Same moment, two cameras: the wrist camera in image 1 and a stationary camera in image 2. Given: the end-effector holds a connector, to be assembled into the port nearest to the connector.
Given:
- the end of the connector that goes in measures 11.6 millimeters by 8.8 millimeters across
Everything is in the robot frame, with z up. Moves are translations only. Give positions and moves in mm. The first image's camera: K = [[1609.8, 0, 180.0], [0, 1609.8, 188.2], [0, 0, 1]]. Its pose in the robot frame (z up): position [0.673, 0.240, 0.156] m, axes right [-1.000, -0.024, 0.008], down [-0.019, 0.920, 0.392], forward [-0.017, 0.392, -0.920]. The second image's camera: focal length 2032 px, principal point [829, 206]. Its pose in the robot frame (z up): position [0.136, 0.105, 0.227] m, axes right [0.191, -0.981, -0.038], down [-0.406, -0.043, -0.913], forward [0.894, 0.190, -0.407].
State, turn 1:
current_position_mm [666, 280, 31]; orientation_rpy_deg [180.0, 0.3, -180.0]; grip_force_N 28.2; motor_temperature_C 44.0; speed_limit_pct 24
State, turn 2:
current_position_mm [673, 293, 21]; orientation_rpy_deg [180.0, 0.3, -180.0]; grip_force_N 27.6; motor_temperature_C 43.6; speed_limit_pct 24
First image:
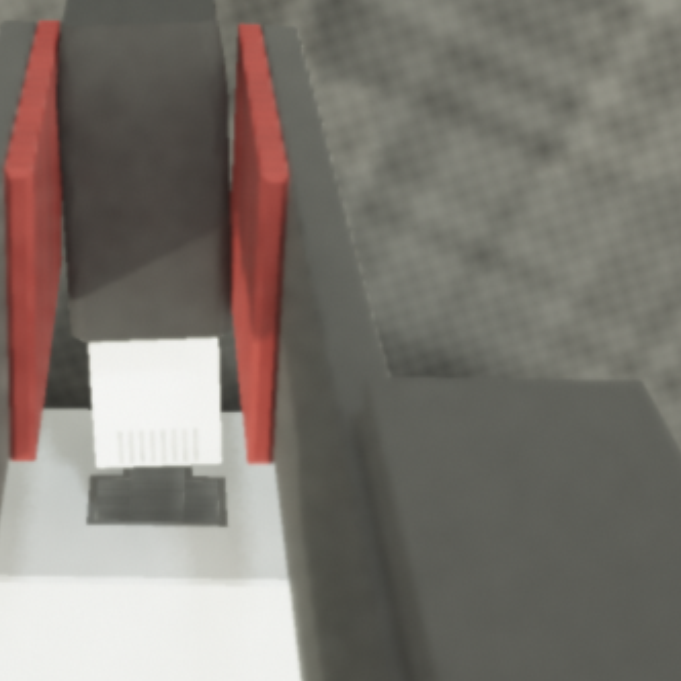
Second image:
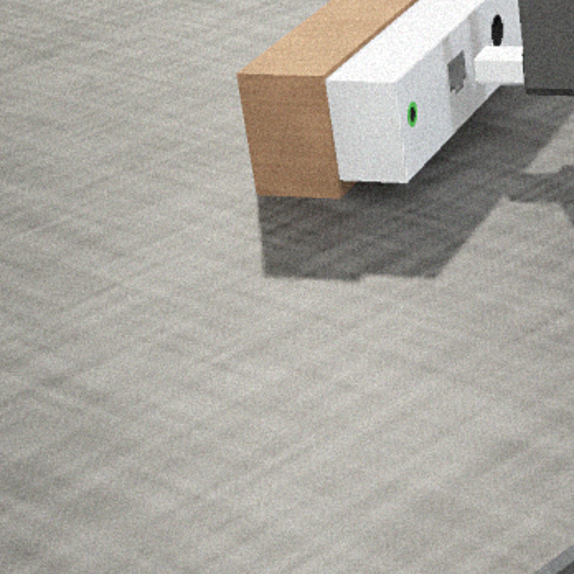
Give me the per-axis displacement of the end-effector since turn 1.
[7, 13, -10]
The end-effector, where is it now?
[673, 293, 21]
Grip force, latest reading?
27.6 N
